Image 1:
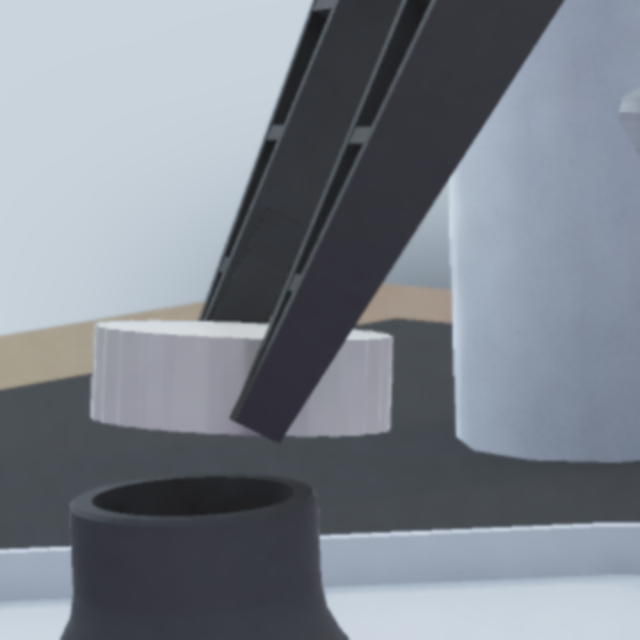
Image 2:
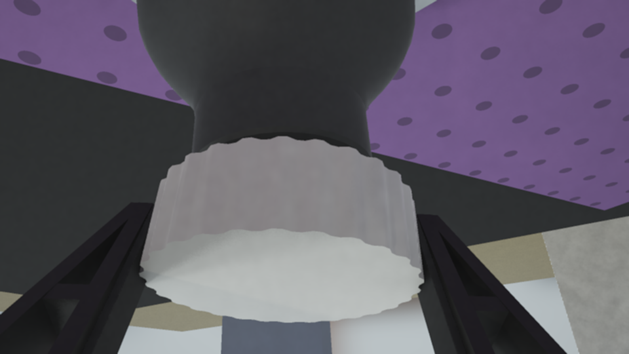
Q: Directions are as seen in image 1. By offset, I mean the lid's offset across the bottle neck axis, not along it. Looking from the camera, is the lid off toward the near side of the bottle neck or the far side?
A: Far side
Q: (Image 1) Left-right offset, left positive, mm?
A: -6 mm
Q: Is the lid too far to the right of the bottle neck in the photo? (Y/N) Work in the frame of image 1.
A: Y
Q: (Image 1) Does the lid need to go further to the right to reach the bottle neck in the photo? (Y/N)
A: N
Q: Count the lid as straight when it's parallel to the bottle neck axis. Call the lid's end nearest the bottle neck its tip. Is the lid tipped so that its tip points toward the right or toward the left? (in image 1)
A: Its tip points toward the left.
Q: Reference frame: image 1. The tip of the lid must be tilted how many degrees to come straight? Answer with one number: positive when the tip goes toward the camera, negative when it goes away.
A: -5°
